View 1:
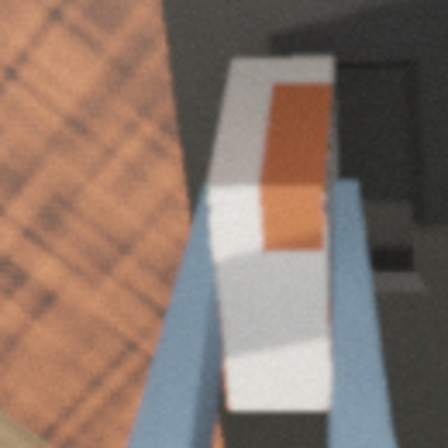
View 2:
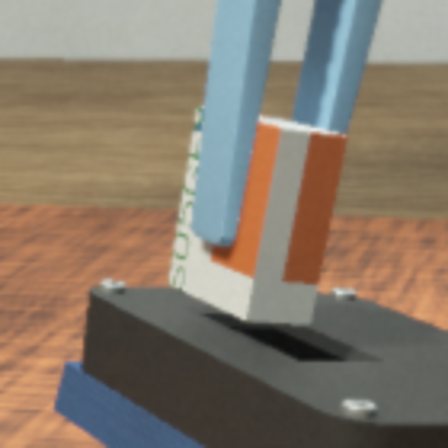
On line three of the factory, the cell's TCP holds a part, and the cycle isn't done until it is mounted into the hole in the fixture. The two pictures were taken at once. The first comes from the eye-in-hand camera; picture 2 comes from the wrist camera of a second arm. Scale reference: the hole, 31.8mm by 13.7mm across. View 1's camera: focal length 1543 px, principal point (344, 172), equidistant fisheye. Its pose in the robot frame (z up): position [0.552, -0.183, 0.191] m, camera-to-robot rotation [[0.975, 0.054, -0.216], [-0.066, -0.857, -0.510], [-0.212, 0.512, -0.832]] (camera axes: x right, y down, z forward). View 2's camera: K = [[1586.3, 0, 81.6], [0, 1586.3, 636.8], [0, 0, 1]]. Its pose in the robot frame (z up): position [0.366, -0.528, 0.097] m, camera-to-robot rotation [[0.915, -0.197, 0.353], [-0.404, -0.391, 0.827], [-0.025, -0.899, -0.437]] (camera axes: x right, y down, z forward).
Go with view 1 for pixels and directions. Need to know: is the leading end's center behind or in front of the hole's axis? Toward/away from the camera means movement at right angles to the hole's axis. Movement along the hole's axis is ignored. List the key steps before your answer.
View 1: leading end at (289, 163), hole at (357, 182)
View 2: leading end at (236, 305), hole at (289, 336)
Let g be the gap along the axis, d the offset away from view 1's camera, and s the offset to the right in view 1
s ≈ -9.3 mm
In view 1 it looks -1.4 mm out along the axis: 0.52 g + 0.85 d + 0.04 s = -1.4
In view 2 it looks 4.1 mm out along the axis: 0.98 g - 0.18 d + 0.07 s = 4.1
Solving: g = 4.2 mm, d = -3.8 mm
=> In front
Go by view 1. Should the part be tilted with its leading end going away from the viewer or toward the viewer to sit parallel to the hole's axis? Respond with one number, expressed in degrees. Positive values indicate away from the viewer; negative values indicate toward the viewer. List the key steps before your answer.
If it were straight, the part would be seen about 31° from end-on
It's seen about 30° from end-on
Its tail end leans 31 - 30 = 1° toward the viewer, so its leading end points away from the viewer
=> -1
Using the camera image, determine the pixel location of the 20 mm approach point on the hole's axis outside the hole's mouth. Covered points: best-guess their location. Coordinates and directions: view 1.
(347, 267)
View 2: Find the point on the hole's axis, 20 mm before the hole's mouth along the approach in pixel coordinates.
(307, 221)
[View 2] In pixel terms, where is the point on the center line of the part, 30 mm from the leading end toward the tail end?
(268, 129)
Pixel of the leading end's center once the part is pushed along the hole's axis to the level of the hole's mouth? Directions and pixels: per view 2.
(233, 328)
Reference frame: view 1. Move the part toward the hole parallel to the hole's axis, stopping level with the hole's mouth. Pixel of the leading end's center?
(292, 147)
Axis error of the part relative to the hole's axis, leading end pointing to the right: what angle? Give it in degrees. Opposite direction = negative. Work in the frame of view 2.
-2
